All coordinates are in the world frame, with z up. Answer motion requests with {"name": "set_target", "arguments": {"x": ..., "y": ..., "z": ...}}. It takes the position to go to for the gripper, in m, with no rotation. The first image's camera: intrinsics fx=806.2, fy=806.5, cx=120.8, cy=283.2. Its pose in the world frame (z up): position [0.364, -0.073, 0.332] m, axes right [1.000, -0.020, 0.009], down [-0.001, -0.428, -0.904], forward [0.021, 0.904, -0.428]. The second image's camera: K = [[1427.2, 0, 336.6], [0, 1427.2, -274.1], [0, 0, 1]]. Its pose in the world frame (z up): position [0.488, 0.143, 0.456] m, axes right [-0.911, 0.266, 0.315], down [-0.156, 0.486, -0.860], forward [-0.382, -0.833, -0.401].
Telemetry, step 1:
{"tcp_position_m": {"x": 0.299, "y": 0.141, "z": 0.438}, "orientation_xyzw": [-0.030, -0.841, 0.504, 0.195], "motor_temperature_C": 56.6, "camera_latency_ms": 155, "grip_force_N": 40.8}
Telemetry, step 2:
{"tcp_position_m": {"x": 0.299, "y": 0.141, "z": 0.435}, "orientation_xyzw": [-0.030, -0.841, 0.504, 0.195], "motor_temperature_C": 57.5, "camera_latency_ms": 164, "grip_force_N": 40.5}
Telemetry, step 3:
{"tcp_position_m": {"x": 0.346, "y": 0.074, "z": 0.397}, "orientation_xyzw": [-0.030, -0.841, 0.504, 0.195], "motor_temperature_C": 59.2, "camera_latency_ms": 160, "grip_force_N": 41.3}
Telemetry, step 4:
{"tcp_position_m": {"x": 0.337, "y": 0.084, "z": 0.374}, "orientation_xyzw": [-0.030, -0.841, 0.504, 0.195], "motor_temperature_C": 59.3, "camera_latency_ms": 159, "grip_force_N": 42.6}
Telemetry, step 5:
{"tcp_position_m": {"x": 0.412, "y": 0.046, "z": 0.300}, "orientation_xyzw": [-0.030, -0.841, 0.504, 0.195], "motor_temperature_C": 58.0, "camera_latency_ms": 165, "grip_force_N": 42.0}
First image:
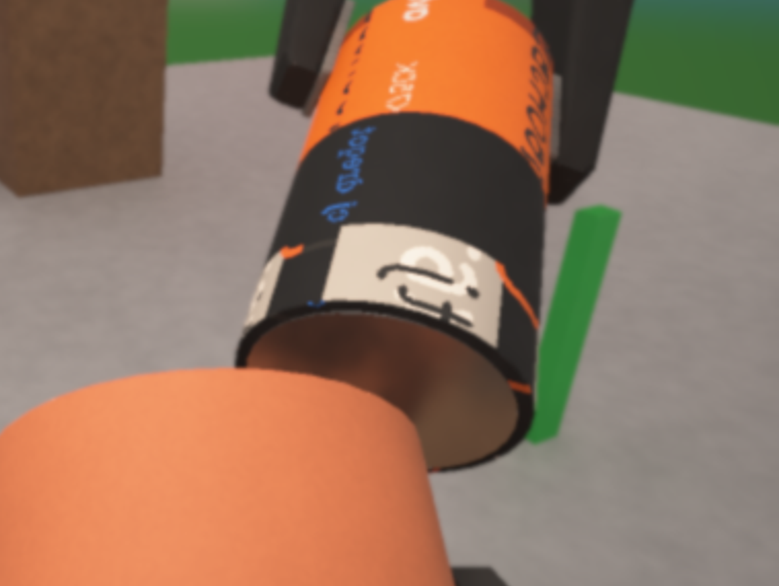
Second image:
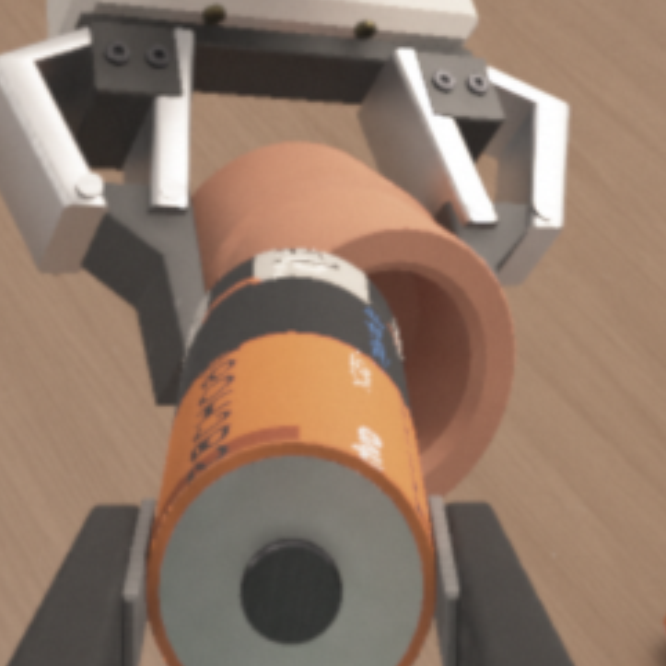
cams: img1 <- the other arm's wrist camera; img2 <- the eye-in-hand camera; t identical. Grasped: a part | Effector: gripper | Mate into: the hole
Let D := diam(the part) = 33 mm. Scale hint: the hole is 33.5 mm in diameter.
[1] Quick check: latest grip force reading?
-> 42.0 N
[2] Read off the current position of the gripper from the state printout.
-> {"x": 0.412, "y": 0.046, "z": 0.300}
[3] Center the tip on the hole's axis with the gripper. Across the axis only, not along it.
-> {"name": "set_target", "arguments": {"x": 0.392, "y": 0.049, "z": 0.295}}
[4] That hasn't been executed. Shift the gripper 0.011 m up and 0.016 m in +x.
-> {"name": "set_target", "arguments": {"x": 0.428, "y": 0.046, "z": 0.311}}
